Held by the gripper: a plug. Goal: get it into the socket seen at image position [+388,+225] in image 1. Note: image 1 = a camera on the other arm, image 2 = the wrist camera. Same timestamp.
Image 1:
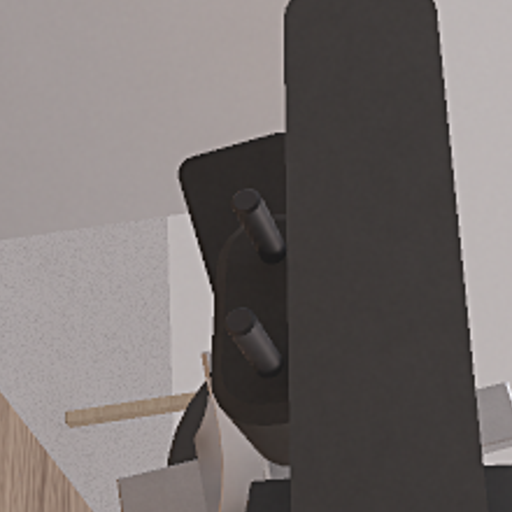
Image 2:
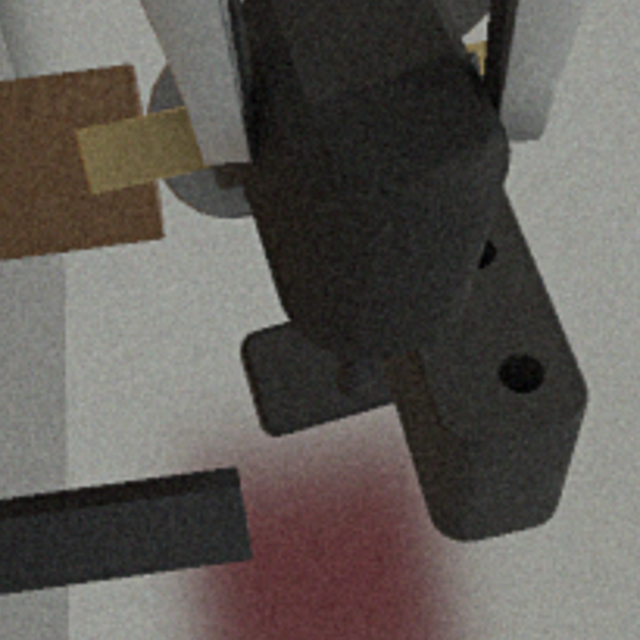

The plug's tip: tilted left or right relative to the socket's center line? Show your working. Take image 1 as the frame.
Tip at [242, 258]
20 mm back along its center line: [276, 316]
If it were straight, that would be at [259, 320]
The difference has a component of 18.0 px right
At about 6.48 px/mm, that's 18.0 / 6.48 = 2.8 mm
Its rear end leans asin(2.8 / 20) = 8° that way, so its tip points left
So: left
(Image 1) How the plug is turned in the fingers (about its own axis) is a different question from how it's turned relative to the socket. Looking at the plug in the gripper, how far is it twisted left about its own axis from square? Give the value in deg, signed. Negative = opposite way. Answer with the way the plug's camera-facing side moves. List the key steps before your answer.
Across its tip, its midline runs from [227, 259] to [256, 257]
Square in the fingers, that would run from [227, 262] to [256, 254]
So it's rolled about 14° left
So: 14
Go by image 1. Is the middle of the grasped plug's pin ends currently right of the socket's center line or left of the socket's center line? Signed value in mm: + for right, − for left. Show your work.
Tip at [242, 258], socket at [388, 225]
Gap along the axis ≈ 3.0 mm
Pushed straight in, it lands at [239, 247]
Its miss has a component of 151.1 px left
Scale that way ≈ 7.26 px/mm
Offset = 151.1 / 7.26 = 20.8 mm
So: -20.8
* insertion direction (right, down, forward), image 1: [0.01, -0.49, -0.87]
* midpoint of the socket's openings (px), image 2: [497, 310]
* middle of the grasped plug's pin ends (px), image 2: [331, 319]
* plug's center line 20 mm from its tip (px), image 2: [347, 216]
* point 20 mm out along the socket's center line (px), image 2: [510, 208]
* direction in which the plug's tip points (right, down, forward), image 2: [-0.05, 0.53, 0.85]
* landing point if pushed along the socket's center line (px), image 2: [332, 332]
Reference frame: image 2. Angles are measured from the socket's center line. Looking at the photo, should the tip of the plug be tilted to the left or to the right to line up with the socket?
To the right.
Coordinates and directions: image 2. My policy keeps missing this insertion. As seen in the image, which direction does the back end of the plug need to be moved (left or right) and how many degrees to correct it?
Left, 8 degrees
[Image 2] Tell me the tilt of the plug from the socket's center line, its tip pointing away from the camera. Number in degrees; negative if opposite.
-1
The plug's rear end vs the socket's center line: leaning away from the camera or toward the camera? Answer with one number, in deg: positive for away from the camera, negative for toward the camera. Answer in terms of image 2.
1
